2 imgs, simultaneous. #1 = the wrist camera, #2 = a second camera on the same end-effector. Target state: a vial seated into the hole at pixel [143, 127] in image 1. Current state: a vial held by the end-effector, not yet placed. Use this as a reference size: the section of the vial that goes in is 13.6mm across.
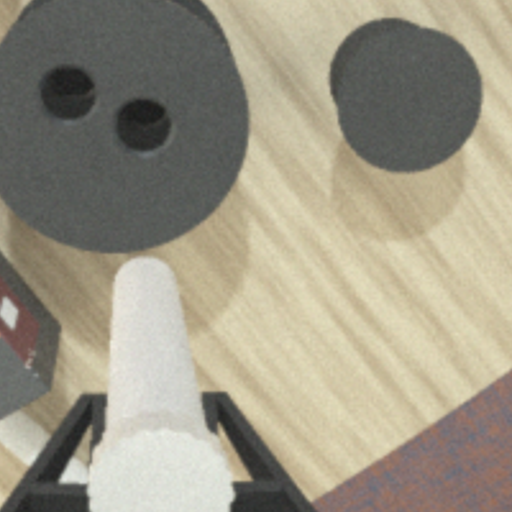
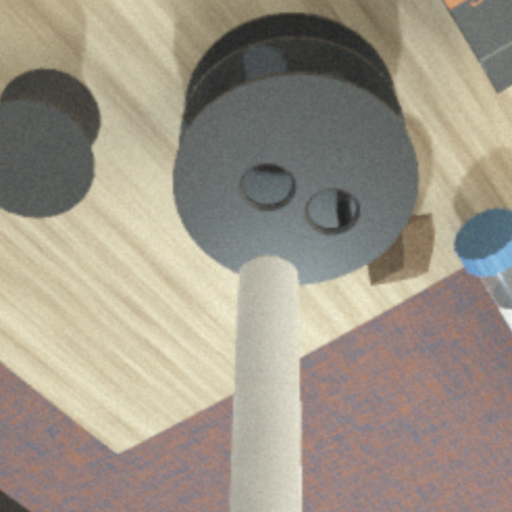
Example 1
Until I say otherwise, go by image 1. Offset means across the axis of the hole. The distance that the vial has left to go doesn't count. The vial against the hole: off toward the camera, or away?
away

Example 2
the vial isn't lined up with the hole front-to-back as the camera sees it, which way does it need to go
forward, toward the camera

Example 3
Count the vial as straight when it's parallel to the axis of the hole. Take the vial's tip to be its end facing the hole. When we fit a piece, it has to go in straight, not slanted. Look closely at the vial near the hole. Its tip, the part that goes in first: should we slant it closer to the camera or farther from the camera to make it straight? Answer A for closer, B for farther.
A

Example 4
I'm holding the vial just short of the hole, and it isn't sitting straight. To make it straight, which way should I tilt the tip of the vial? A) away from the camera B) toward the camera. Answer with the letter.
B

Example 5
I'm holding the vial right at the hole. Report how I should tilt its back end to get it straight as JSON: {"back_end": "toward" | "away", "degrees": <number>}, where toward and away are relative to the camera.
{"back_end": "away", "degrees": 12}
